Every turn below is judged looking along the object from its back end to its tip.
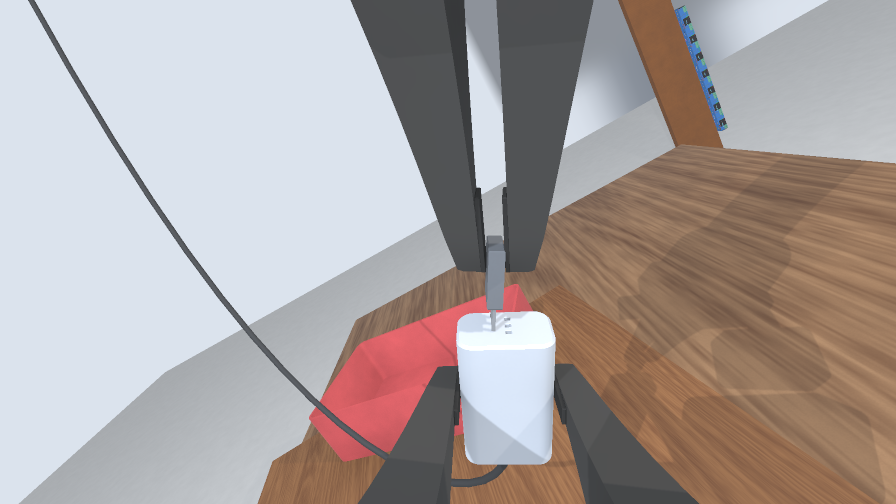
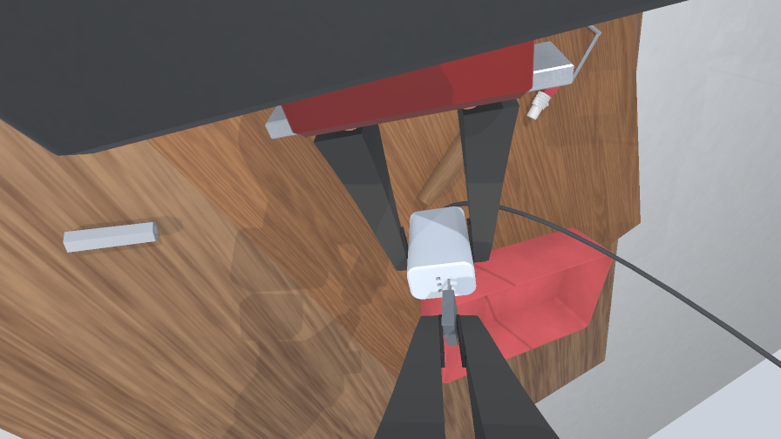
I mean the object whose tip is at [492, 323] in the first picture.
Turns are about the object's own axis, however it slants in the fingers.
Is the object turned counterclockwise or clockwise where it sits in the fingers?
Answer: counterclockwise
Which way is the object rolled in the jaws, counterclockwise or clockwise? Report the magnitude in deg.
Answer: 7.9° counterclockwise
